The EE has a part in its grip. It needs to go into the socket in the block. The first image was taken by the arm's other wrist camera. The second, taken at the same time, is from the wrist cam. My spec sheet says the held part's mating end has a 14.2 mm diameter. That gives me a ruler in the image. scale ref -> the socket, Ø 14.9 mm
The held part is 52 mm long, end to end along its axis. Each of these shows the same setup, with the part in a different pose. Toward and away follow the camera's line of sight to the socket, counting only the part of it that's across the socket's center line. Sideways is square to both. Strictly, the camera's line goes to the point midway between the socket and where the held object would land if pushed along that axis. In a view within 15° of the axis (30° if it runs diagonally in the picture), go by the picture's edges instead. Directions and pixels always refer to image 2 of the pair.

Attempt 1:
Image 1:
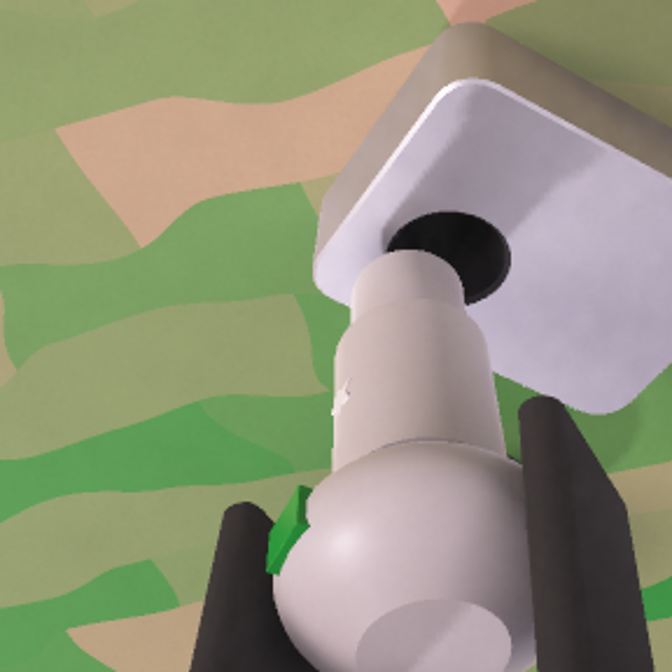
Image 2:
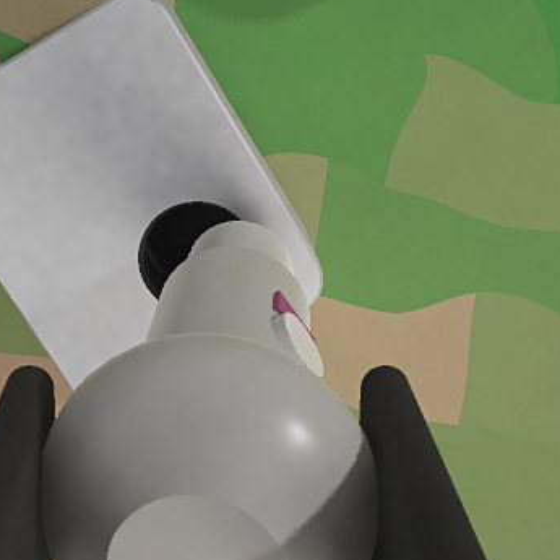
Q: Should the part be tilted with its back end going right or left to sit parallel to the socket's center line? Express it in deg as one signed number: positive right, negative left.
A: 7
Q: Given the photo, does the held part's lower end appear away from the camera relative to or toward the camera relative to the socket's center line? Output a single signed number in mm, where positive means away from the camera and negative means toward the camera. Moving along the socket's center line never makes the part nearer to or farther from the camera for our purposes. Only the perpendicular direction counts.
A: 0.5
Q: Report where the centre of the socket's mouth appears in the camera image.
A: x=196, y=258
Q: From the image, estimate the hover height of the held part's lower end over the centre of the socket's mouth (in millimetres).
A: 3.5 mm

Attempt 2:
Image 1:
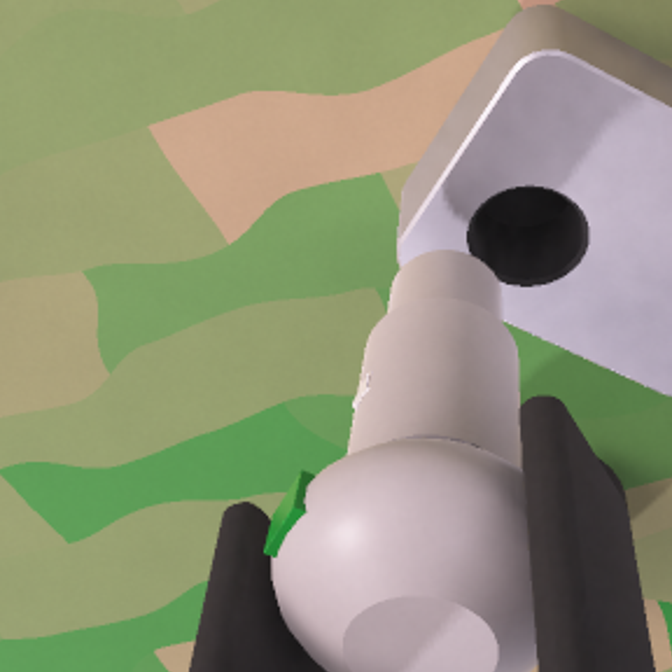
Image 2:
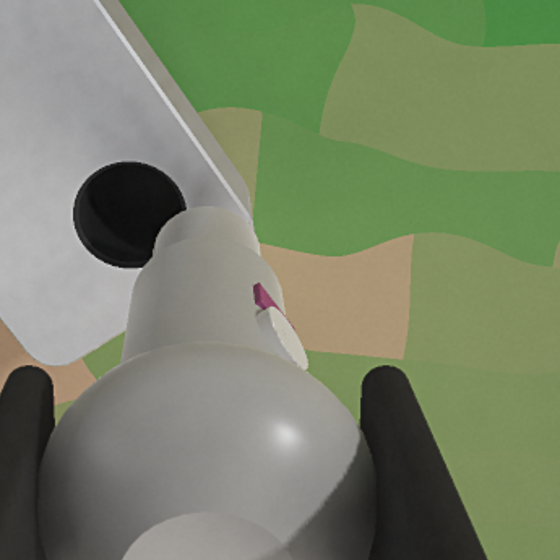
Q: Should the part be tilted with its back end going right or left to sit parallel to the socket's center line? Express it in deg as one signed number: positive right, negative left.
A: 0
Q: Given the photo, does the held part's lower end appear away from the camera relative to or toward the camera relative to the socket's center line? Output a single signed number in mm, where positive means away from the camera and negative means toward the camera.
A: 0.7
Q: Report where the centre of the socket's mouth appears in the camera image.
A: x=130, y=215
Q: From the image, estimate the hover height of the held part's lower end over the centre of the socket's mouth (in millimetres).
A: 8.1 mm

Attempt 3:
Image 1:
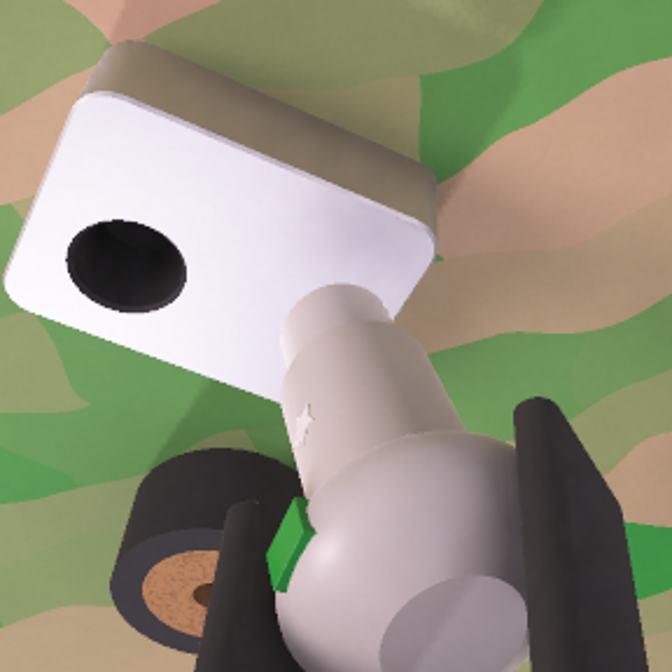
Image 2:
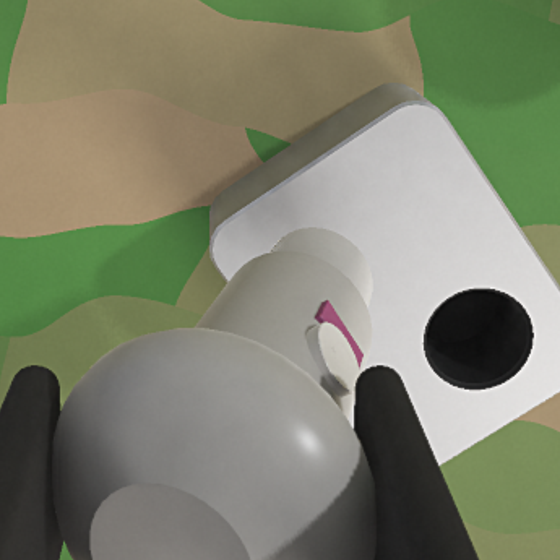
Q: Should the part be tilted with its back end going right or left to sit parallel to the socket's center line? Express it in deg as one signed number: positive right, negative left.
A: 18
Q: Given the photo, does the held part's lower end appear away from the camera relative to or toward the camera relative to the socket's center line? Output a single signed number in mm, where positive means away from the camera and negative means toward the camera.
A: -24.5
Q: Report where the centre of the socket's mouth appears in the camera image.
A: x=478, y=339
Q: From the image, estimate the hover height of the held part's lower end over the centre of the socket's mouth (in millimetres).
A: 10.7 mm
